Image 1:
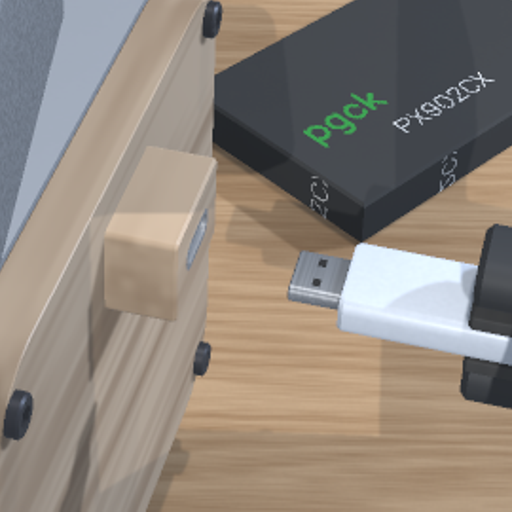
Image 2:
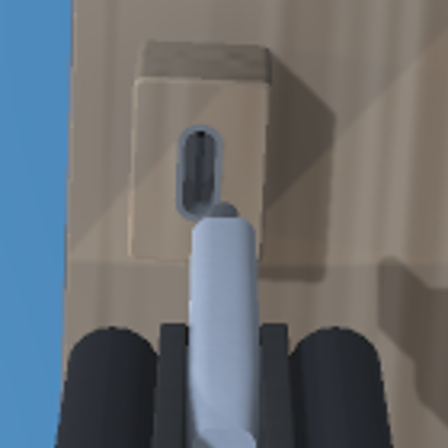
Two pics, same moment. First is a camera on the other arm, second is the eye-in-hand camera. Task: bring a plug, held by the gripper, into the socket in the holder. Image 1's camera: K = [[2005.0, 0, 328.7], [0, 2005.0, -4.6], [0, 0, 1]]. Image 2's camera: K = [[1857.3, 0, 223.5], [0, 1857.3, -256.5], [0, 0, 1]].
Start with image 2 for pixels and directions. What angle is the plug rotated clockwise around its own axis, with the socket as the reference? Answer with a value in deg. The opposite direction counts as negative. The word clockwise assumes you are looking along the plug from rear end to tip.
-3
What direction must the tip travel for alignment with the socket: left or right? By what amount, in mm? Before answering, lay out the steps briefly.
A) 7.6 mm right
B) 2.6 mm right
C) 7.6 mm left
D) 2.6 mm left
Tip at [223, 244], socket at [199, 173]
Gap along the axis ≈ 13.1 mm
Pushed straight in, it lands at [225, 177]
Its miss has a component of 26.7 px right
Scale that way ≈ 10.47 px/mm
Offset = 26.7 / 10.47 = 2.6 mm
Final answer: D
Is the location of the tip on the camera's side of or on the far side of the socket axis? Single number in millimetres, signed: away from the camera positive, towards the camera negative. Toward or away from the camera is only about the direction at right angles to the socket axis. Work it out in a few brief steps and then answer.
Image 2: tip at [223, 244], socket at [199, 173]
Image 1: tip at [294, 274], socket at [197, 239]
Let g be the gap along the axis, d the offset away from image 2's camera, and s the offset to the right in image 2
s ≈ 2.6 mm
In image 2 it looks 6.0 mm out along the axis: 0.44 g + 0.9 d - 0.01 s = 6.0
In image 1 it looks 13.1 mm out along the axis: 0.98 g - 0.14 d + 0.13 s = 13.1
Solving: g = 13.1 mm, d = 0.3 mm
Final answer: 0.3
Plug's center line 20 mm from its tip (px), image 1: [446, 305]
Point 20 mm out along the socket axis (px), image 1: [348, 268]
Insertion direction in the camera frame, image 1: [-0.97, -0.17, 0.15]
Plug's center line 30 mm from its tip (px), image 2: [223, 441]
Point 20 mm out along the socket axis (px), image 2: [193, 279]
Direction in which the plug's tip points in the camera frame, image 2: [0.00, -0.22, 0.98]
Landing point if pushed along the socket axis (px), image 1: [196, 255]
